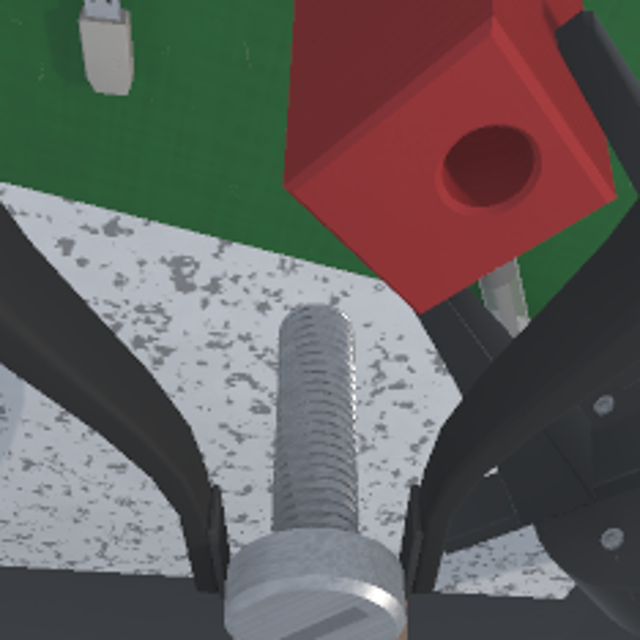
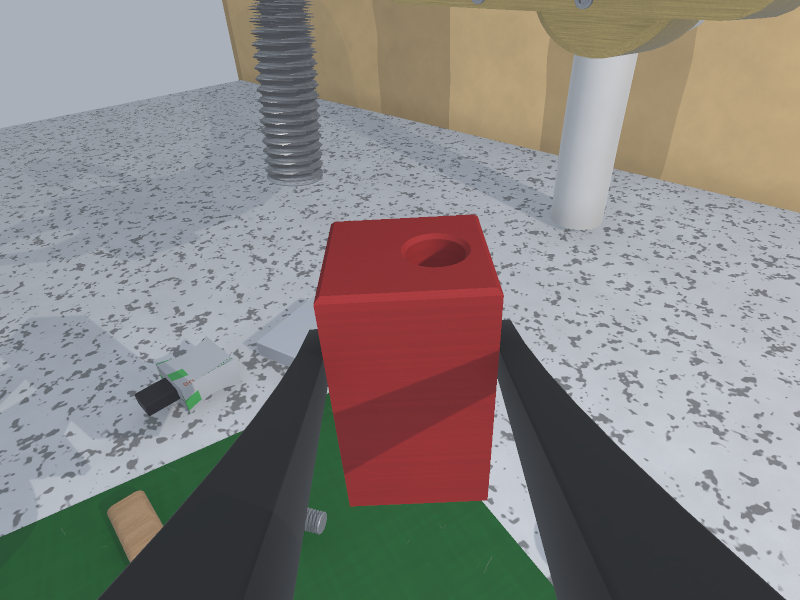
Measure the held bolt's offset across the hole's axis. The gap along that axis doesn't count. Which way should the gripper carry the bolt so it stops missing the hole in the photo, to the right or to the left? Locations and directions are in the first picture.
It should carry it to the right.

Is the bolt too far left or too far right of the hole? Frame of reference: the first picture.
left

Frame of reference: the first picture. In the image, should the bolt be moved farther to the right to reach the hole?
Yes

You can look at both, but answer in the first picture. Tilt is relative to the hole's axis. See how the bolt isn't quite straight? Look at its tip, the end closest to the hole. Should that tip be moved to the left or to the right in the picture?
Right

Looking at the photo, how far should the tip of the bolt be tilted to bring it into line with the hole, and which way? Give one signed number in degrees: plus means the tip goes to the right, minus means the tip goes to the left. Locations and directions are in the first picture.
2°

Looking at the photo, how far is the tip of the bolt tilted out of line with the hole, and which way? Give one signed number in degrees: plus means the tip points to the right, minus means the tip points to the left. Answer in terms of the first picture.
-2°

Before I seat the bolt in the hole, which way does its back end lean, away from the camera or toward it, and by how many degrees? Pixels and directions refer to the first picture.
Toward the camera, by 5 degrees.

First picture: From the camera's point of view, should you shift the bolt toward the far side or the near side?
The near side
